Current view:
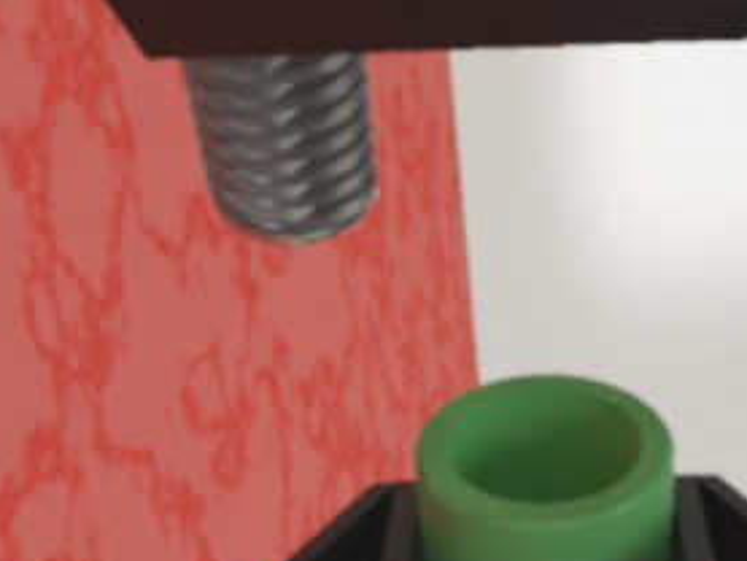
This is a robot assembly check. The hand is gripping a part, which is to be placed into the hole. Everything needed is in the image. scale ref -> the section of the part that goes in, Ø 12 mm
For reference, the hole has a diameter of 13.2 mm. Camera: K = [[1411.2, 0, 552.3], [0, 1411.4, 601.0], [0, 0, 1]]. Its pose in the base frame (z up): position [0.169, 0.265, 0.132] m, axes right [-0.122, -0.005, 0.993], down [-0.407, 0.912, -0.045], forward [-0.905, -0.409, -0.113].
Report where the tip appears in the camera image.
(295, 192)
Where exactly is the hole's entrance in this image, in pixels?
(544, 442)
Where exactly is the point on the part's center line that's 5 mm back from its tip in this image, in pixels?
(286, 133)
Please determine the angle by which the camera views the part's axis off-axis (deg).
50°
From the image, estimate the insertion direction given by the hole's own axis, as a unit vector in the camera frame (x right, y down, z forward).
[0.02, 0.74, 0.67]
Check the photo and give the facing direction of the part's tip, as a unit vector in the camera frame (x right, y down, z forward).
[-0.03, 0.55, 0.83]
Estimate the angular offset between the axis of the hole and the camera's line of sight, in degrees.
54°
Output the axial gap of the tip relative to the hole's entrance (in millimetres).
10 mm
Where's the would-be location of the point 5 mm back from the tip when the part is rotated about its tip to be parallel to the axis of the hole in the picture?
(285, 123)
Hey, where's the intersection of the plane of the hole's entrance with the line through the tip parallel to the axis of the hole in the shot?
(315, 322)
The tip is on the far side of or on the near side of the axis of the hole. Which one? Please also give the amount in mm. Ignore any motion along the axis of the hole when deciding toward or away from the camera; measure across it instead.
Far side, 18 mm
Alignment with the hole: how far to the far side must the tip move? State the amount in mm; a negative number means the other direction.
-18
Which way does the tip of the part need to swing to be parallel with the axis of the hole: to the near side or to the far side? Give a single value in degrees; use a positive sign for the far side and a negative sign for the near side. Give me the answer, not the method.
-14
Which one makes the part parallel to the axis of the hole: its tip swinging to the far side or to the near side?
Near side
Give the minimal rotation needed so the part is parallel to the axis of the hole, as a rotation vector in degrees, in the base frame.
[2, 3, -14]
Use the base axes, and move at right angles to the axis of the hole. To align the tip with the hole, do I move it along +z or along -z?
+z
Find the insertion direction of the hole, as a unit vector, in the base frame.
[-0.91, 0.40, -0.09]
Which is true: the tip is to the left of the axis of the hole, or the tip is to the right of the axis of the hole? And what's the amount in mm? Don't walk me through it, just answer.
Left, 15 mm
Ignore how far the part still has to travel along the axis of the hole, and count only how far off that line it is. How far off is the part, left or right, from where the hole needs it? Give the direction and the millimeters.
15 mm left
